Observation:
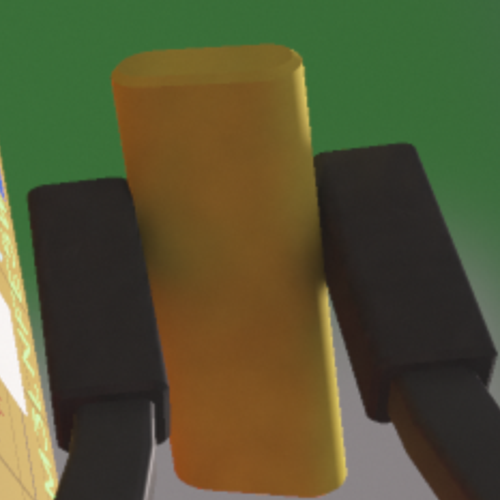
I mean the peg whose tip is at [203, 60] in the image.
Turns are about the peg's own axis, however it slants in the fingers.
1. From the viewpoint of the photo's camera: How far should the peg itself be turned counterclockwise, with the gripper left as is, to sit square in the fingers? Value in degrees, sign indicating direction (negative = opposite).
18.9

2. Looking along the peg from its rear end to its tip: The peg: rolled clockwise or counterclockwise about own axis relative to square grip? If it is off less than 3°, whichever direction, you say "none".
counterclockwise
